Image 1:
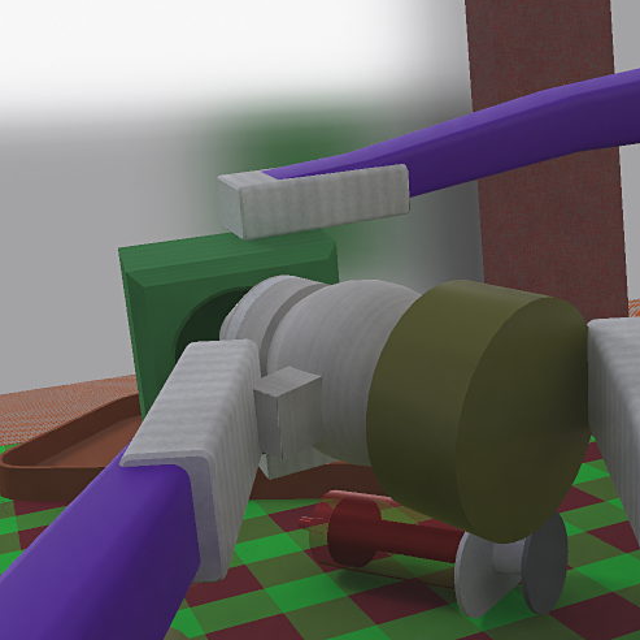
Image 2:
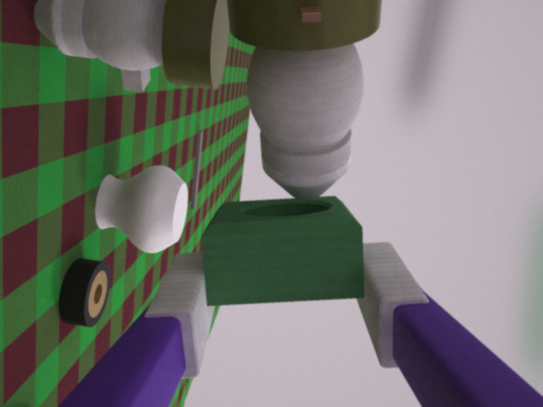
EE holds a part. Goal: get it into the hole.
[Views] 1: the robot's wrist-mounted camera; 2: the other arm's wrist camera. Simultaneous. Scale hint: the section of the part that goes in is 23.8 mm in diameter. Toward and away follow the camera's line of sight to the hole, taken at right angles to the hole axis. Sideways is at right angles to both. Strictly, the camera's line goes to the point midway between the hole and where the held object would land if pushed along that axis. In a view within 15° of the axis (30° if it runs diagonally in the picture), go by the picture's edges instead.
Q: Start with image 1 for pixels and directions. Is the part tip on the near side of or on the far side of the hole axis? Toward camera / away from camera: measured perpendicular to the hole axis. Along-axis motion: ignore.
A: Near side

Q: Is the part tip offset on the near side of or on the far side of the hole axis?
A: Near side

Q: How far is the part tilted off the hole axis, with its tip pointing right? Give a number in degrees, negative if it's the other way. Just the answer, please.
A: -26

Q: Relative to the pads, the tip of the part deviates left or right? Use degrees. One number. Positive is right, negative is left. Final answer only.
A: -48
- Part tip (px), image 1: (242, 333)
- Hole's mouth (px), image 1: (243, 355)
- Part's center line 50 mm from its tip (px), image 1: (464, 399)
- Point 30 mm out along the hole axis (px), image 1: (280, 419)
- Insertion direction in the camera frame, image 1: [-0.37, -0.23, 0.90]
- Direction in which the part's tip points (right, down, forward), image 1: [-0.76, -0.13, 0.63]
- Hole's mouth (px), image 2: (286, 207)
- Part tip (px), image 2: (306, 188)
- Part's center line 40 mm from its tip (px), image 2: (304, 51)
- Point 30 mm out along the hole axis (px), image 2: (280, 99)
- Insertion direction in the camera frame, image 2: [0.06, 0.99, 0.16]
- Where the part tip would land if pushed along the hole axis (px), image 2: (306, 205)
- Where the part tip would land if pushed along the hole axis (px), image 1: (237, 325)

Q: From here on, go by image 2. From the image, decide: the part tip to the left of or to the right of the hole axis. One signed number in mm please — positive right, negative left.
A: 5.9

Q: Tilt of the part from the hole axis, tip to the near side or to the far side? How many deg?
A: Far side, 28°
